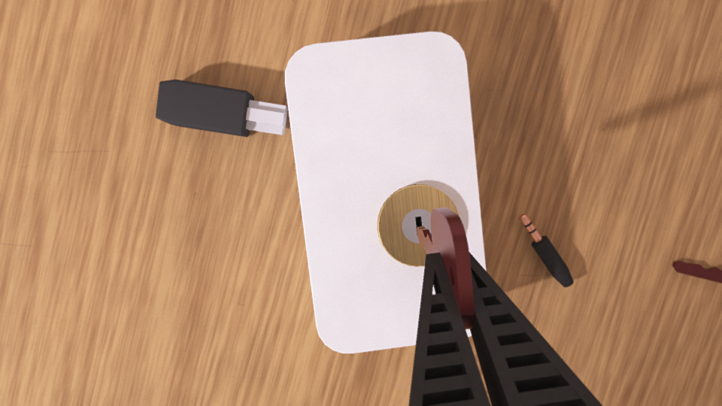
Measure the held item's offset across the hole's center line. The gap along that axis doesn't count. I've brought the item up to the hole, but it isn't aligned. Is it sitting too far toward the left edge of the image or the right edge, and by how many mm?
The left edge, 4 mm

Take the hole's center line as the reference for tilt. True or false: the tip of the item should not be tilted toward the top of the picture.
True

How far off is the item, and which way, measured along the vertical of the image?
2 mm toward the top

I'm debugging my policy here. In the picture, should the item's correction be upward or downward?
Downward

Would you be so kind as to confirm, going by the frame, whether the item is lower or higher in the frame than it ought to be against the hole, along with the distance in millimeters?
Higher, 2 mm
